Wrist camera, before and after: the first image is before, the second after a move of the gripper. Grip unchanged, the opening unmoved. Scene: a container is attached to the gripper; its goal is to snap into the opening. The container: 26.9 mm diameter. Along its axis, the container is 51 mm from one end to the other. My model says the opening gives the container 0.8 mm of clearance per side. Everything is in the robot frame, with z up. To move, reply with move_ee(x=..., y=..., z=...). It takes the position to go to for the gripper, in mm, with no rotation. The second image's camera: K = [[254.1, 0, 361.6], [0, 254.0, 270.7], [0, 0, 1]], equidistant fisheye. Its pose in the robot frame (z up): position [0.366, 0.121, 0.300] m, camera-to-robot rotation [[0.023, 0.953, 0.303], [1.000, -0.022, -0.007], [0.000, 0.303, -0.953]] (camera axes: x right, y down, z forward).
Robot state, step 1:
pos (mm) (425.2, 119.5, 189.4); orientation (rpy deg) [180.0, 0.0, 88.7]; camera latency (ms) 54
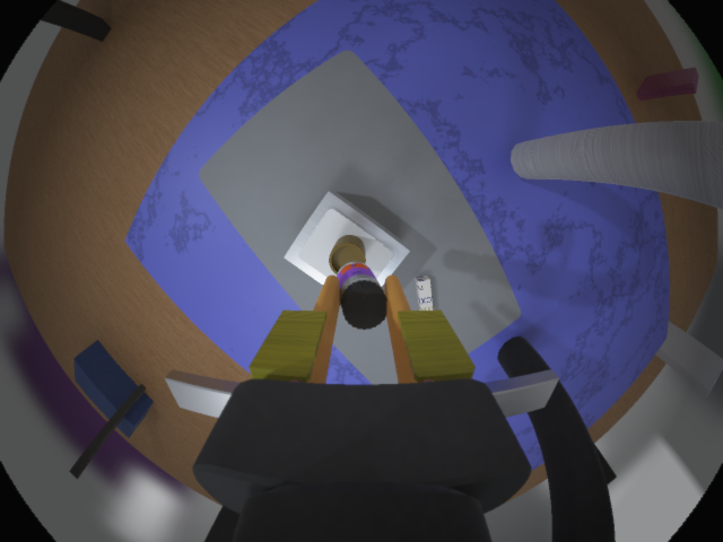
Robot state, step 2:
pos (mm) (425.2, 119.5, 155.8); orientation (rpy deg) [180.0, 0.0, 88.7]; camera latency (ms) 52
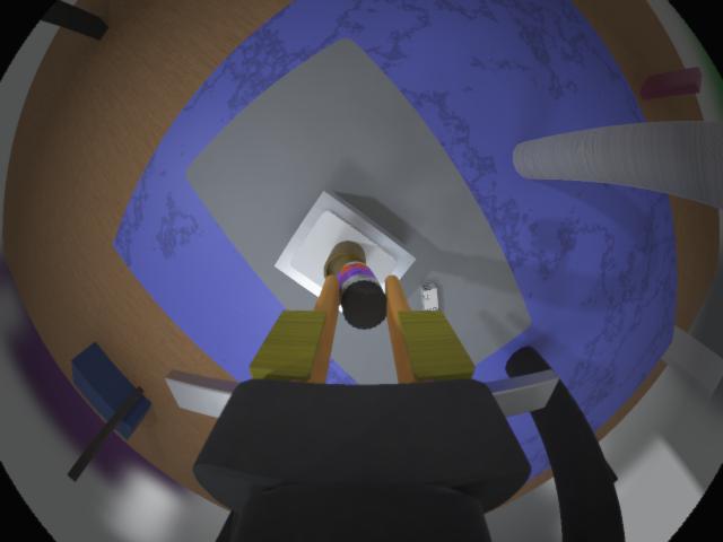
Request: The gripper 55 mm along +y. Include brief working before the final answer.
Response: Now at (425.2, 119.5, 155.8)
Move by (0.0, 55.0, 0.0)
x: 425.2 + 0.0 = 425.2
y: 119.5 + 55.0 = 174.5
z: 155.8 + 0.0 = 155.8
Final answer: move_ee(x=425.2, y=174.5, z=155.8)
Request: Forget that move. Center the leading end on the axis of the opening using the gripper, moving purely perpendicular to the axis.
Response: move_ee(x=424.5, y=111.5, z=155.8)
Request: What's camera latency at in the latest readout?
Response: 52 ms
